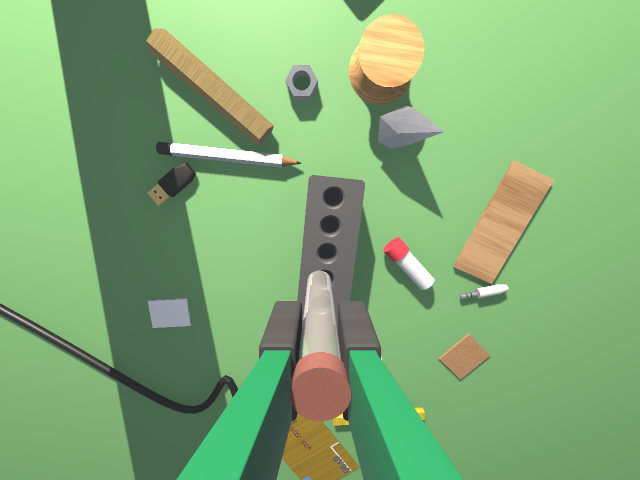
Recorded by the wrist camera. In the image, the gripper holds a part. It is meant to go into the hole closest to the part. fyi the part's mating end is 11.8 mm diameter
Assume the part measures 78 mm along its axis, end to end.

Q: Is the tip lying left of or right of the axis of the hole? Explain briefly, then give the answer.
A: Tip at (319, 281), hole at (327, 253)
Gap along the axis ≈ 51.3 mm
Pushed straight in, it lands at (319, 254)
Its miss has a component of 8.0 px left
Scale that way ≈ 1.49 px/mm
Offset = 8.0 / 1.49 = 5.4 mm
Answer: Left
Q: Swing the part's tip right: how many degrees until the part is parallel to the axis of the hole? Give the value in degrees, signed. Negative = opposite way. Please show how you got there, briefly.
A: Tip at (319, 281)
50 mm back along its center line: (319, 332)
If it were straight, that would be at (319, 334)
The difference has a component of 0.6 px right
At about 3.07 px/mm, that's 0.6 / 3.07 = 0.2 mm
Its rear end leans asin(0.2 / 50) = 0° that way
Answer: 0
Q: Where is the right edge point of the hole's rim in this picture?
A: (336, 253)
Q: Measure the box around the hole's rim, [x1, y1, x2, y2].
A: [318, 244, 336, 262]
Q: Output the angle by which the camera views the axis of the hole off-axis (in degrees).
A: 15
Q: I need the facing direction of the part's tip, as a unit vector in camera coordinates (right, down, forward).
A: [-0.01, -0.19, 0.98]
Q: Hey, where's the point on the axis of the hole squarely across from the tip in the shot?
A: (330, 279)
